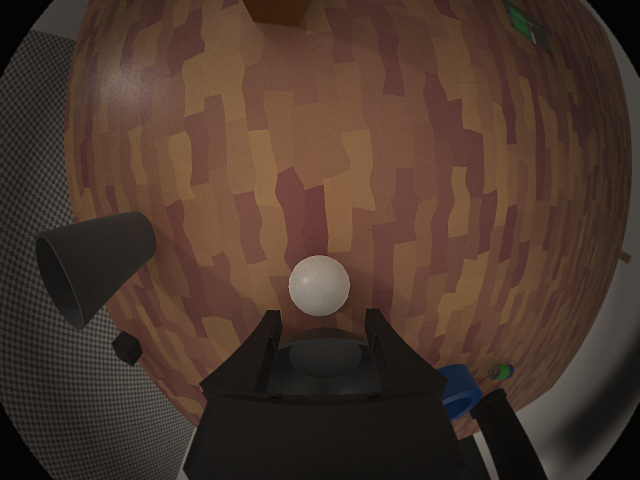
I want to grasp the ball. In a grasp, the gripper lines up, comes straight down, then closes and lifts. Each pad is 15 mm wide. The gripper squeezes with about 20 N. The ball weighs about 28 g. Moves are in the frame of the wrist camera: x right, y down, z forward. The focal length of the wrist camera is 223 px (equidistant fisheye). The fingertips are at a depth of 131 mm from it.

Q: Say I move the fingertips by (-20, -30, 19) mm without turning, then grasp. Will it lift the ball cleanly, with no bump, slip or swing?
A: No.

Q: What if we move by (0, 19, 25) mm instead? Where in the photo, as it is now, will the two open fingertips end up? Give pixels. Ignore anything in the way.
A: (287, 330) and (357, 329)

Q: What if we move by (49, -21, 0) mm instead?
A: (361, 285) and (437, 280)
